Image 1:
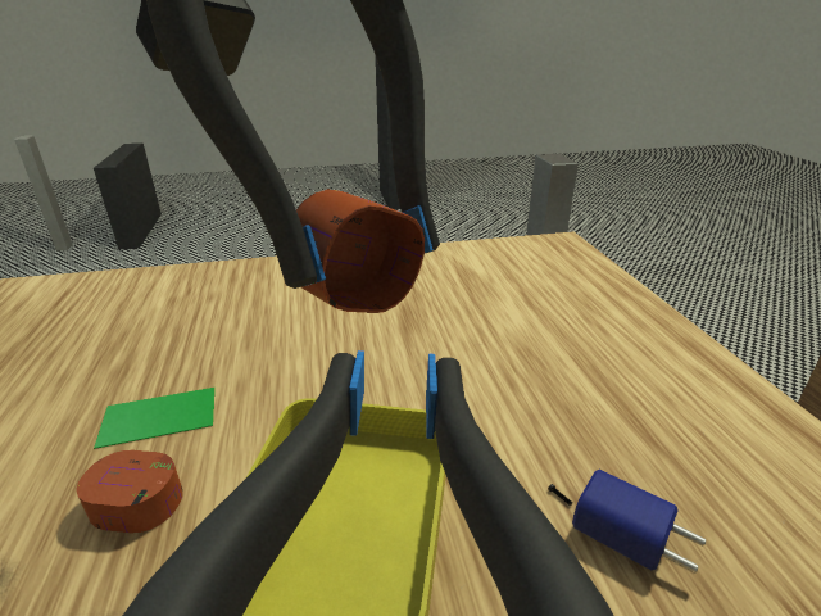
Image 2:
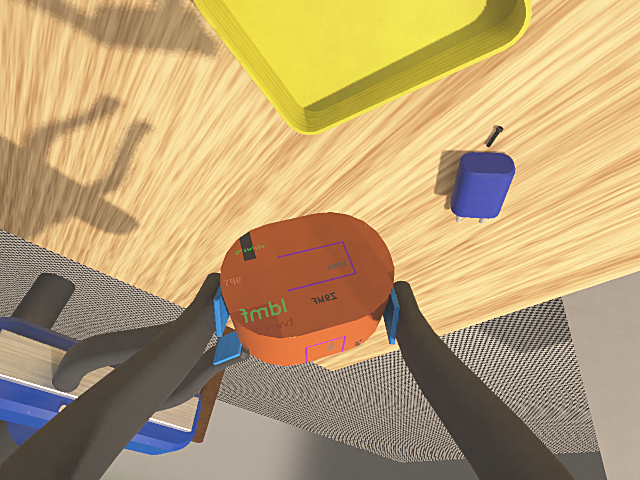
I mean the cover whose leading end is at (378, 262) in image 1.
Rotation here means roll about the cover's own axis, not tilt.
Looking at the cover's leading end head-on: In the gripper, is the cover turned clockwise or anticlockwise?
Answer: clockwise

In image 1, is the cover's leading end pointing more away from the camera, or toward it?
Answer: toward

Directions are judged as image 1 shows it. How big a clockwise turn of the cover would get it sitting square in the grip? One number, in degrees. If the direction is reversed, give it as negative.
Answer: -19.1

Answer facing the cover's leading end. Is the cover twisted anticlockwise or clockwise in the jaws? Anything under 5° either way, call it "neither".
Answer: clockwise
